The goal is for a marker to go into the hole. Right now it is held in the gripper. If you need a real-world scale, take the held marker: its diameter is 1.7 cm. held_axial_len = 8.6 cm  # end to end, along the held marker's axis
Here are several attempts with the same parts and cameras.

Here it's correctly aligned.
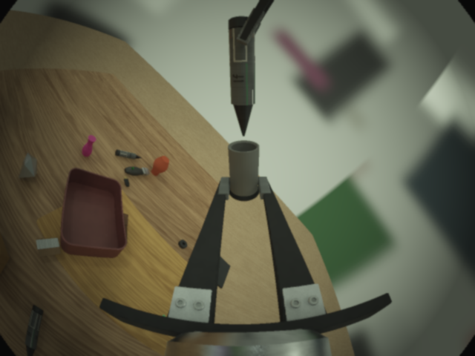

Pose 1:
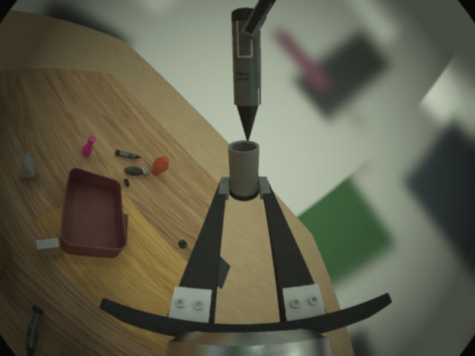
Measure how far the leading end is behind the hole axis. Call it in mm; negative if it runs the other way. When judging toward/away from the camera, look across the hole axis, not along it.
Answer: -12.6

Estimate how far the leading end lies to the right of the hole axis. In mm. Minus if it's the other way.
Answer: 2.9

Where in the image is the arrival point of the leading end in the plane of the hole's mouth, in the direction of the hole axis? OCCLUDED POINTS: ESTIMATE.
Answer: (247, 152)

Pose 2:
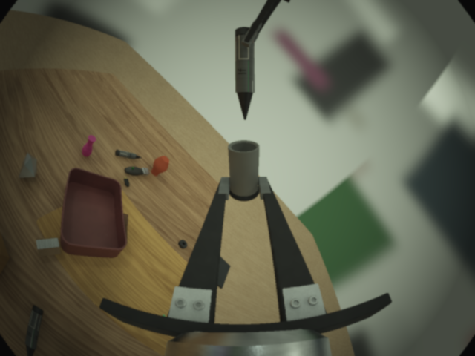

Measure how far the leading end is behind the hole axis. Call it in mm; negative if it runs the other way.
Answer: 30.0

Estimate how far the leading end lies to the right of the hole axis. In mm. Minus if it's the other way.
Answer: 1.3

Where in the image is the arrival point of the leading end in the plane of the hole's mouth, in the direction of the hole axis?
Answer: (245, 133)

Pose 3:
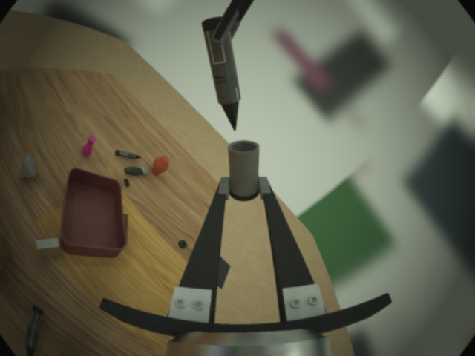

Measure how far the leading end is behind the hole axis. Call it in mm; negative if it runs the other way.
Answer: 9.0

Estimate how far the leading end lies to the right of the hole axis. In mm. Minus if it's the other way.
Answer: -6.5

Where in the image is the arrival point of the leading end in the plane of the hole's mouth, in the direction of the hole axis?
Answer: (235, 141)

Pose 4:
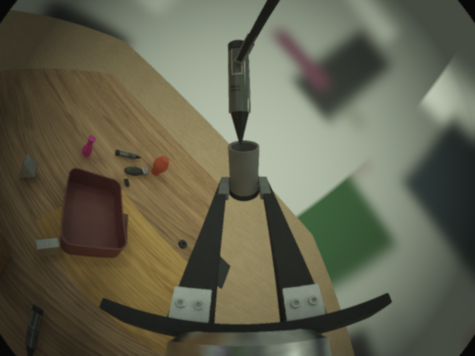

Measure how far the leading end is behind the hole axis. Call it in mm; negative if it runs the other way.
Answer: 1.8

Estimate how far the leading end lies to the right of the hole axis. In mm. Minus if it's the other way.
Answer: -2.4

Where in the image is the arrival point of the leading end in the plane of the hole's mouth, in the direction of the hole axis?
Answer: (240, 145)

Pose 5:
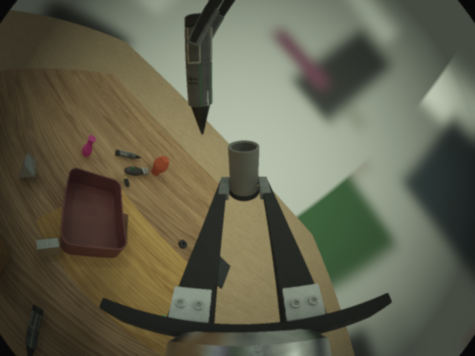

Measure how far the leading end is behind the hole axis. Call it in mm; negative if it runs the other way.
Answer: 4.2

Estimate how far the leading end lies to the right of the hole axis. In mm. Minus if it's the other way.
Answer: -30.7

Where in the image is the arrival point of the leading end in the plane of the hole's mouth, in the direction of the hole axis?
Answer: (203, 146)
